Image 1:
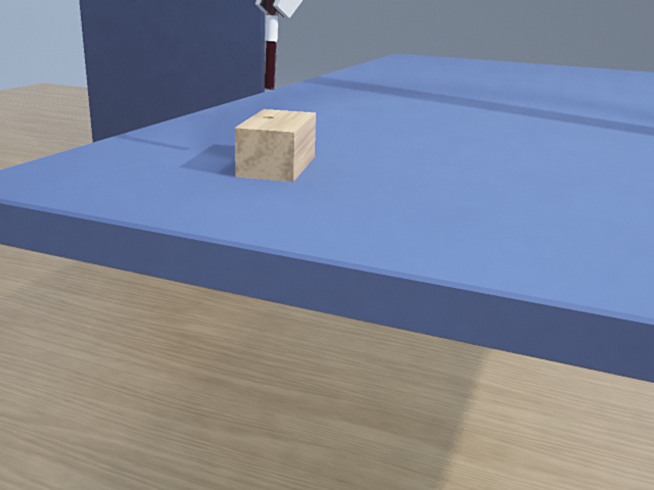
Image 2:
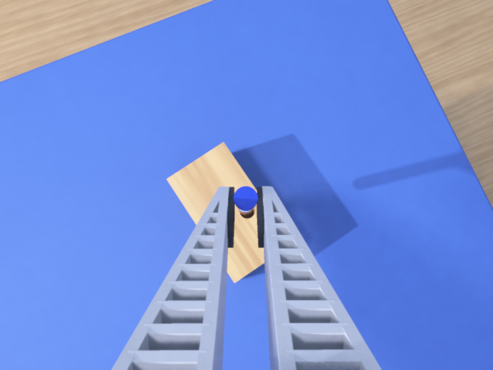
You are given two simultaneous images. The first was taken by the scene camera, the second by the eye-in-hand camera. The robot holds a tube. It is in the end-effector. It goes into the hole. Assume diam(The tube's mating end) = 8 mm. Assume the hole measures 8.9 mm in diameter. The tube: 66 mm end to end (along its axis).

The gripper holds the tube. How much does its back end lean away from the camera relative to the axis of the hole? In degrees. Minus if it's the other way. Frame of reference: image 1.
2

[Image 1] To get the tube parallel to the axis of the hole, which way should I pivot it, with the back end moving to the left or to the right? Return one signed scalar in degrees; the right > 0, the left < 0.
-2

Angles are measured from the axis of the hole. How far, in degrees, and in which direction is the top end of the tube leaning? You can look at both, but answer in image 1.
2° to the right

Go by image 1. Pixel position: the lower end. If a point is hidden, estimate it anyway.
[269, 88]

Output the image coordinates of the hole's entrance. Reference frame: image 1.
[267, 117]

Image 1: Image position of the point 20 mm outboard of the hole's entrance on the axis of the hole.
[268, 89]

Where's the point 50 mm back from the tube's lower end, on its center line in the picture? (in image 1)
[272, 14]

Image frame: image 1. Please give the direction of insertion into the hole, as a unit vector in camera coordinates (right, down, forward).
[-0.03, 0.93, 0.37]

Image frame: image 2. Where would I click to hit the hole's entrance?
[247, 211]

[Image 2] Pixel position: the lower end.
[245, 207]

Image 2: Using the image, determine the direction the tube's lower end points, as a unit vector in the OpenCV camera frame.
[0.00, 0.10, 0.99]

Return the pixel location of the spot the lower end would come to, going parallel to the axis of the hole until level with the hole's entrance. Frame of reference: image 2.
[245, 211]

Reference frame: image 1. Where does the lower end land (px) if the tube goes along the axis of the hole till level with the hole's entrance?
[269, 117]
